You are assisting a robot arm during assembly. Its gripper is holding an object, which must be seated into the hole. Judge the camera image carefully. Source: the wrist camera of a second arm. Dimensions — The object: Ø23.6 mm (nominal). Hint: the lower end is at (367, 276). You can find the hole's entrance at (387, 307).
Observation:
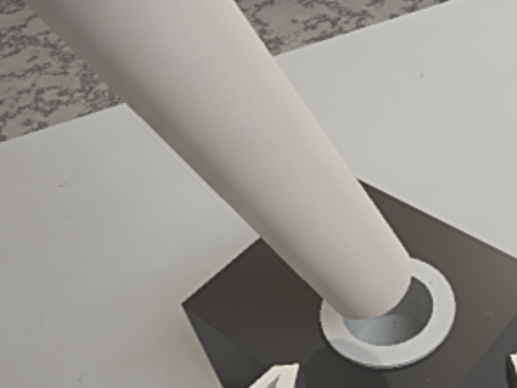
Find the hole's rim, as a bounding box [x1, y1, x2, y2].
[341, 271, 433, 346]
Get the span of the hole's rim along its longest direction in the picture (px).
92
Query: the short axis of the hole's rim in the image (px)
74
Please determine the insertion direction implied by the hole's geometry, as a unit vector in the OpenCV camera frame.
[0.07, 0.71, 0.71]
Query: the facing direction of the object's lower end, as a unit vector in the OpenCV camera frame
[0.30, 0.51, 0.80]
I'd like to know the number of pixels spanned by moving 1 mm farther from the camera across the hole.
2.9
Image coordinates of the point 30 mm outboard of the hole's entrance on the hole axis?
(375, 232)
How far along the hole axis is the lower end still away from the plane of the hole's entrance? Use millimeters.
15.4 mm
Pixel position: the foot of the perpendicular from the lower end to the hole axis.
(381, 270)
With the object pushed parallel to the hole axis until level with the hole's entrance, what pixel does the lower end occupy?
(374, 312)
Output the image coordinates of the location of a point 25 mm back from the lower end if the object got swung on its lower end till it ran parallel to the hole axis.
(354, 208)
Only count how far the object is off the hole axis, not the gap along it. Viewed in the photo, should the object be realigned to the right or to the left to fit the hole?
Right
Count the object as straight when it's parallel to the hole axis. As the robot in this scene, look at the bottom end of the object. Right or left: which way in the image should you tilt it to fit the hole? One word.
left
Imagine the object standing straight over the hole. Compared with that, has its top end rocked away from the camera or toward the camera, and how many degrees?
Toward the camera, 9.7 degrees.
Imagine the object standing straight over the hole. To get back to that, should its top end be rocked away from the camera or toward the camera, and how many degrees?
Away from the camera, 9.7 degrees.
